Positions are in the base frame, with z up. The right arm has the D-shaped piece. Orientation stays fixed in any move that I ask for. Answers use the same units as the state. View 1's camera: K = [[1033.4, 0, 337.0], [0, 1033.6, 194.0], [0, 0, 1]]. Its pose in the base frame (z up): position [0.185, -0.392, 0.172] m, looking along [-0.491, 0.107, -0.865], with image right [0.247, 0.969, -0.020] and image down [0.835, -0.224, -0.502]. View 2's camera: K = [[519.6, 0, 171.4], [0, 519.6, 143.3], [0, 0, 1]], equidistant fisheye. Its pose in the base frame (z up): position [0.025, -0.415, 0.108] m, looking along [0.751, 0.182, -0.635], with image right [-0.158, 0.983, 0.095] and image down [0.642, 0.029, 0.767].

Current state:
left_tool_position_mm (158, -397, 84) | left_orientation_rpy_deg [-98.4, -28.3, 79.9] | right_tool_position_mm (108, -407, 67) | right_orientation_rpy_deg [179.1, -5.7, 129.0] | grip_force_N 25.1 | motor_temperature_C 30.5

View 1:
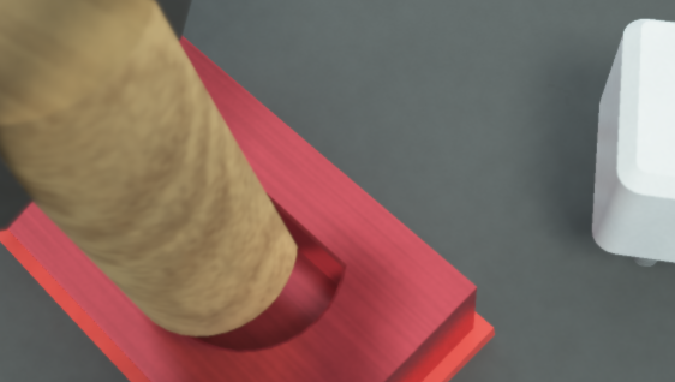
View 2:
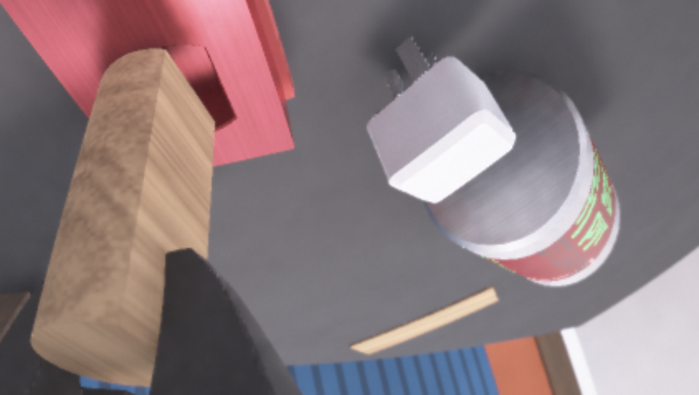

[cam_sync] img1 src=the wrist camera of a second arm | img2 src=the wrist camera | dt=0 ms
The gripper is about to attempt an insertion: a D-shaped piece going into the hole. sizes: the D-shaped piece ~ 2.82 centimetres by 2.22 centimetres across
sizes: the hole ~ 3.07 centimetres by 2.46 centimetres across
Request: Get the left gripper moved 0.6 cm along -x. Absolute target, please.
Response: (152, -397, 84)

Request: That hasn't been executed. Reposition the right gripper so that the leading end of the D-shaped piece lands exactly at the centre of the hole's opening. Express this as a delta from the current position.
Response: (1, 6, -3)
